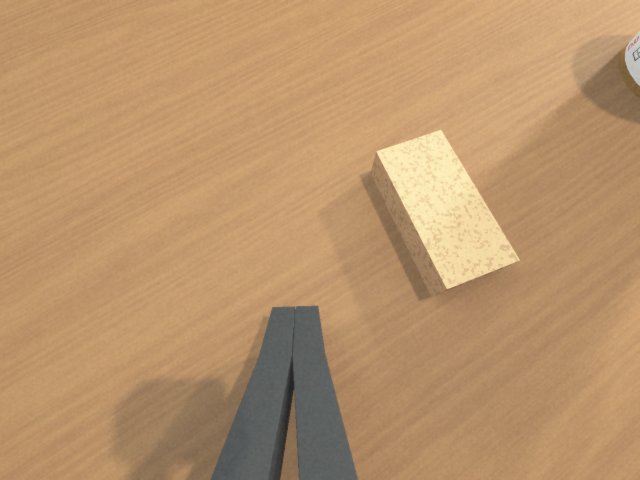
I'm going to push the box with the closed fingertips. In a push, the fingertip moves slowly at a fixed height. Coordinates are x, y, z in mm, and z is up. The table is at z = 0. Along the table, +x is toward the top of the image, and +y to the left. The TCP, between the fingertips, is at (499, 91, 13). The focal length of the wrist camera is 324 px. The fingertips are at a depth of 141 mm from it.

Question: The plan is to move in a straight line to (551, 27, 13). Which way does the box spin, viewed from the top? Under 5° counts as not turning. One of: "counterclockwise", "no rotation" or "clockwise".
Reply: no rotation

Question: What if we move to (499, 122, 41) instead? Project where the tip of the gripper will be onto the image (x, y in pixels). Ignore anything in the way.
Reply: (203, 313)

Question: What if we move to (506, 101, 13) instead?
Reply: (274, 304)
